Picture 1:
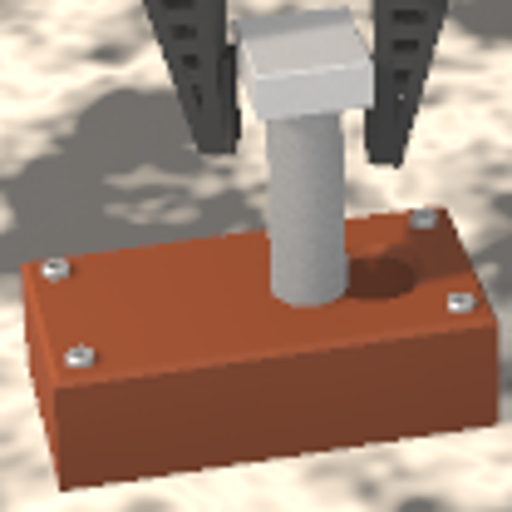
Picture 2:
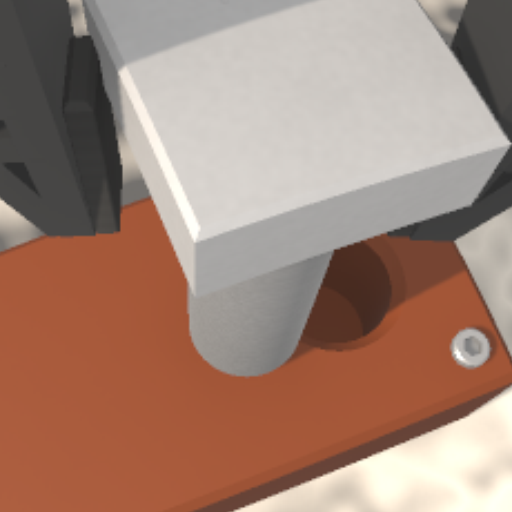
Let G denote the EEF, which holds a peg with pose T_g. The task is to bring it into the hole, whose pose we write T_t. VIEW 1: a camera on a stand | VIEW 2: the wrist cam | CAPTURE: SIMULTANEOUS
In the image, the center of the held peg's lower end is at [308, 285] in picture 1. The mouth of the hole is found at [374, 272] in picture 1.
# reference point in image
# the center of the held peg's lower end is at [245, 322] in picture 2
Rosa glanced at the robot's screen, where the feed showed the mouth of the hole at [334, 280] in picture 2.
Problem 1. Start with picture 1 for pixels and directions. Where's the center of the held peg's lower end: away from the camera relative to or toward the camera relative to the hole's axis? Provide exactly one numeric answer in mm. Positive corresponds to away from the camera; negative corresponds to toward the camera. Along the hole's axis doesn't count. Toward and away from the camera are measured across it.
-3.7

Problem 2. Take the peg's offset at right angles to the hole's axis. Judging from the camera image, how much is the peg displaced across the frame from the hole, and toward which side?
11.5 mm toward the left

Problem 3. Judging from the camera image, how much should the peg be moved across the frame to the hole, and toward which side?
11.5 mm toward the right
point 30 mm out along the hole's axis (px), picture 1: [372, 123]
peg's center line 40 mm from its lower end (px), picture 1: [303, 84]
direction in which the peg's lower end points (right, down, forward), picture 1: [0.00, 0.88, 0.48]
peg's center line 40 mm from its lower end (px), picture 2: [278, 126]
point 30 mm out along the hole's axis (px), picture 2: [390, 145]
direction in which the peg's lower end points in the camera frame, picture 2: [0.00, 0.19, 0.98]
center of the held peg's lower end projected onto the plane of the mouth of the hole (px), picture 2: [245, 323]
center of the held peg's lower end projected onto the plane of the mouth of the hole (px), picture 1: [308, 285]
